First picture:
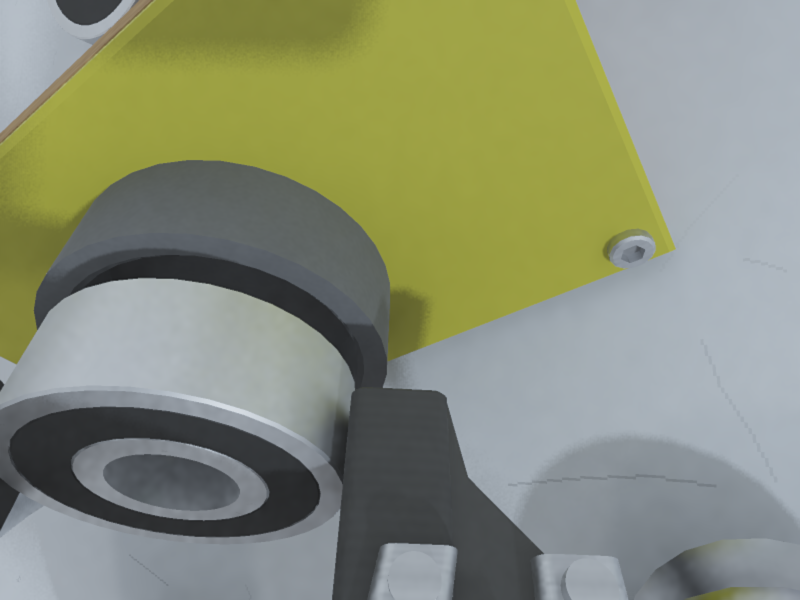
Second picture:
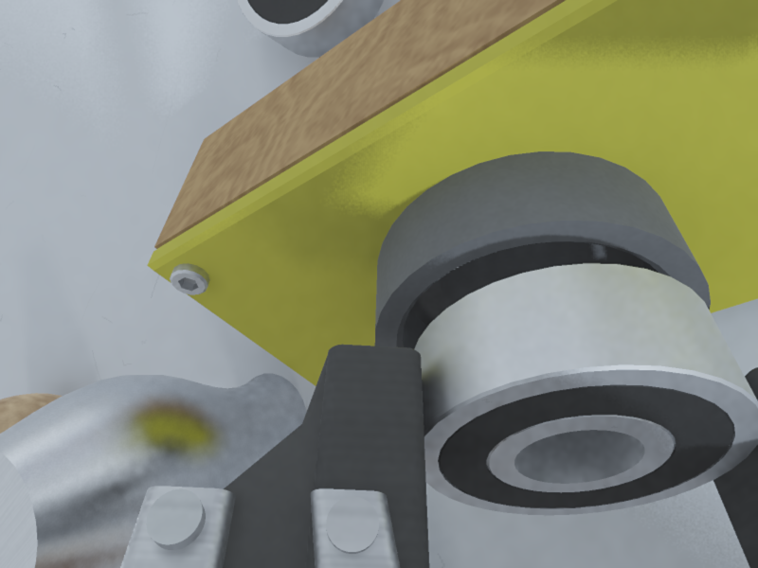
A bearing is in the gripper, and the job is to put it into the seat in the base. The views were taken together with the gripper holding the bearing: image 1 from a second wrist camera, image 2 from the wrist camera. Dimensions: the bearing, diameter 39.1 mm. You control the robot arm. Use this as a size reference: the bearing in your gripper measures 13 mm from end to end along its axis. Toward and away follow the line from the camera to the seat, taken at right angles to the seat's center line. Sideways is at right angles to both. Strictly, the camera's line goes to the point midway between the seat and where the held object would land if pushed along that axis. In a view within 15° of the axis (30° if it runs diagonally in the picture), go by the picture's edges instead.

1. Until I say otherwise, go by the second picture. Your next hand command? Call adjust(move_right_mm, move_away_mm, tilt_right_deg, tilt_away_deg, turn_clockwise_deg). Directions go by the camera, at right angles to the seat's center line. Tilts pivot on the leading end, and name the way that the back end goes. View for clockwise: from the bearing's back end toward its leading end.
adjust(-2.1, 3.6, 0, 0, 0)
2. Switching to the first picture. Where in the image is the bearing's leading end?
(204, 384)
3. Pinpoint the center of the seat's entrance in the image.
(219, 361)
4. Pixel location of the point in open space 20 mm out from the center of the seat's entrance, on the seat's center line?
(178, 498)
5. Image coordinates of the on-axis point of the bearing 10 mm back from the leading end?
(182, 456)
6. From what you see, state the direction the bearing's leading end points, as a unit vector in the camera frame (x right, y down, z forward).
[0.02, -0.74, 0.68]
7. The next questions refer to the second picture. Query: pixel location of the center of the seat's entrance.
(533, 342)
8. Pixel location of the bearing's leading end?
(554, 364)
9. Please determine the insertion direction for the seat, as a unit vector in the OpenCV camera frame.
[0.02, -0.74, 0.68]
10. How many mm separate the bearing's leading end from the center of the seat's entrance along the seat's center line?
6.7 mm
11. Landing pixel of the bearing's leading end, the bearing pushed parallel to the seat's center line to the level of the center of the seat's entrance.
(544, 325)
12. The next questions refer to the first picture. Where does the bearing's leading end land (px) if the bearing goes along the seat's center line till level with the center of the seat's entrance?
(217, 343)
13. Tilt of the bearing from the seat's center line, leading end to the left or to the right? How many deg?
0°
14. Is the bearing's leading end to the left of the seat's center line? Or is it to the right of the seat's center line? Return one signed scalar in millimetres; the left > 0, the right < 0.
1.0
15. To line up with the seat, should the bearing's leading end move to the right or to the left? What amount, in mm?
Right, 1.0 mm
